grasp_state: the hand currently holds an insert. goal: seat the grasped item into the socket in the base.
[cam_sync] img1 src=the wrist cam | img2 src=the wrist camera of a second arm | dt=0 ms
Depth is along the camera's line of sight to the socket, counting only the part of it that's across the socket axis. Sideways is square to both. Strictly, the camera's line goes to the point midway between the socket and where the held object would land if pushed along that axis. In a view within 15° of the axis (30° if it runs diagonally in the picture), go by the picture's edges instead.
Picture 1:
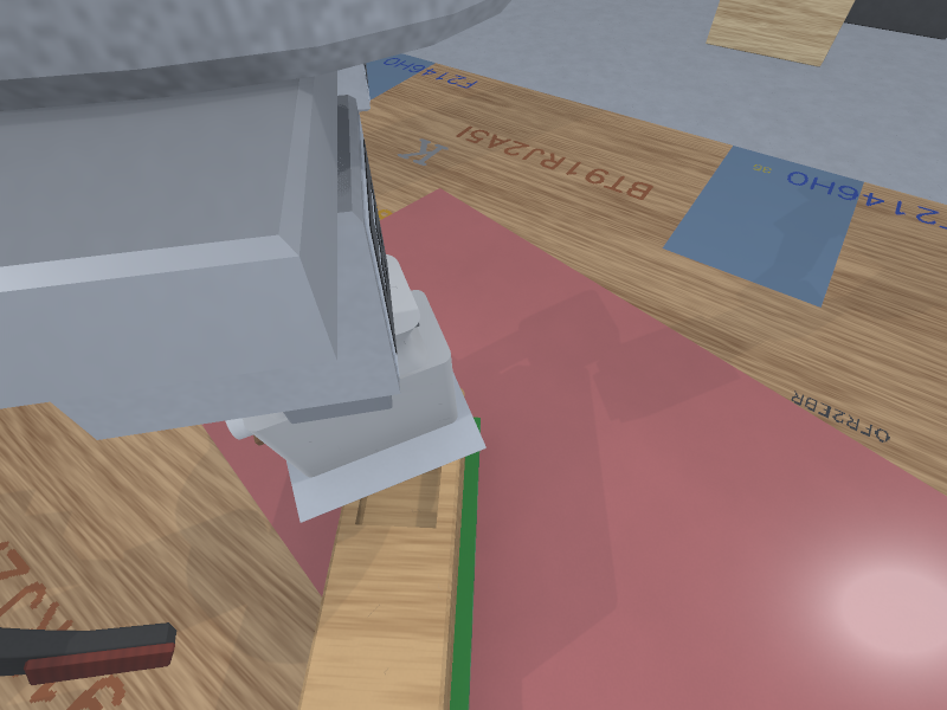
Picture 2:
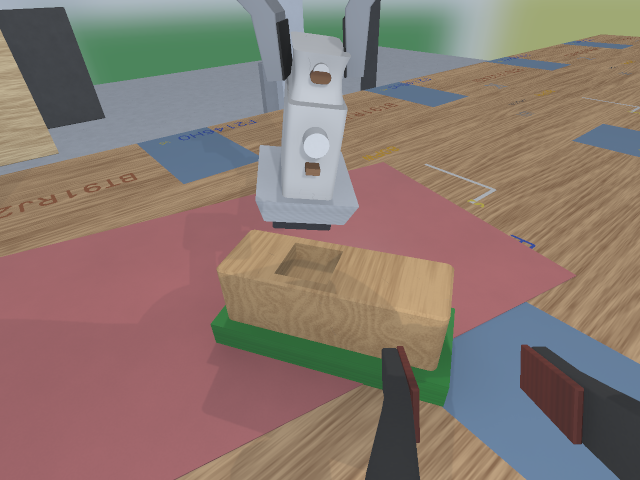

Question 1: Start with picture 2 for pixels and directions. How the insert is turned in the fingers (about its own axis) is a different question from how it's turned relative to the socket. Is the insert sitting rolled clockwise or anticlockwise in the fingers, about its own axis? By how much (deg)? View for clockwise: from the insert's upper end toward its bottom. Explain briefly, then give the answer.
Across its bottom, its midline runs from (274, 212) to (325, 215)
Square in the fingers, that would run from (274, 209) to (325, 218)
So it's rolled about 12° anticlockwise
Answer: anticlockwise, 12°
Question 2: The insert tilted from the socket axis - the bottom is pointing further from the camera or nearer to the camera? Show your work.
If it were straight, the insert would be seen about 59° from end-on
It's seen about 56° from end-on
Its upper end leans 59 - 56 = 3° nearer to the camera, so its bottom points further from the camera
Answer: further
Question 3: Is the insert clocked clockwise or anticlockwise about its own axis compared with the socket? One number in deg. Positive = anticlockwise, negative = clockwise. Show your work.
Across its bottom, its midline runs from (274, 212) to (325, 215)
Matched to the socket, that would run from (276, 206) to (324, 221)
So it's rolled about 25° anticlockwise
Answer: 25
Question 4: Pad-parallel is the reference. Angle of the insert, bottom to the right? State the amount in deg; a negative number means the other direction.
-12
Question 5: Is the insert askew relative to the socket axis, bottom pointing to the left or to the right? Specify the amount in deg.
left, 9°
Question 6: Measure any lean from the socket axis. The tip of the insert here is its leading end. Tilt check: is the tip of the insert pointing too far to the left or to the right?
left
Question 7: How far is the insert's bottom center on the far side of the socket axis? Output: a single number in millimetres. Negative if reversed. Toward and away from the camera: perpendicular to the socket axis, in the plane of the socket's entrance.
0.4
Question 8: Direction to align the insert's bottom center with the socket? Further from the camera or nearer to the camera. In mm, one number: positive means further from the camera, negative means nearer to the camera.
-0.4
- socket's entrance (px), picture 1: (401, 487)
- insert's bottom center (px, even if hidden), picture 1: (387, 441)
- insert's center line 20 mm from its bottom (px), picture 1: (373, 415)
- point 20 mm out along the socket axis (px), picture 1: (391, 459)
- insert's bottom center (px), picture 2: (300, 214)
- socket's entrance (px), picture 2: (310, 261)
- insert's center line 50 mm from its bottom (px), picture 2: (313, 90)
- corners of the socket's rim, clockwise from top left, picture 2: (295, 242), (343, 251), (326, 284), (274, 273)
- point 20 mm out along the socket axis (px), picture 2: (307, 225)
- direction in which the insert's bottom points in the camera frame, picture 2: [-0.13, 0.77, 0.63]
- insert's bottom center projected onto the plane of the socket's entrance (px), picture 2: (303, 261)
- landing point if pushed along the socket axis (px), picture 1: (399, 478)
